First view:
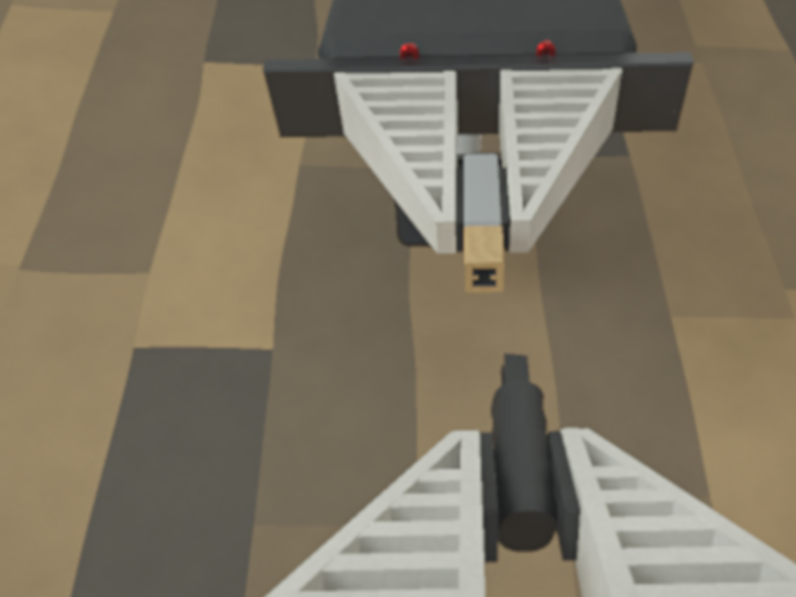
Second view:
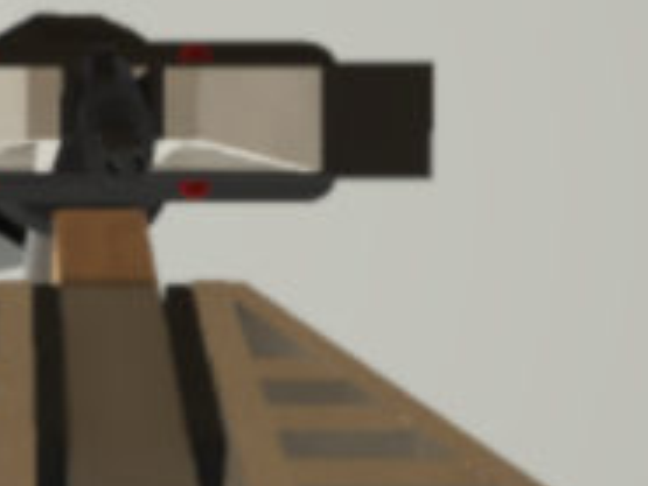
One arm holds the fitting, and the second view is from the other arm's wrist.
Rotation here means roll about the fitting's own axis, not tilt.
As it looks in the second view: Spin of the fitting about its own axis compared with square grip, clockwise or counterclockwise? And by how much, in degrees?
Counterclockwise, 9°

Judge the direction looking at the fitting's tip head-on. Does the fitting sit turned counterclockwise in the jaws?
Yes

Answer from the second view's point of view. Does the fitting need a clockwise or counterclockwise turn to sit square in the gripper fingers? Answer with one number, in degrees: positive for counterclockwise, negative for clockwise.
-9

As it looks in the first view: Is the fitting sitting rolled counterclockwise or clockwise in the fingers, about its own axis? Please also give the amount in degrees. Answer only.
Clockwise, 9°
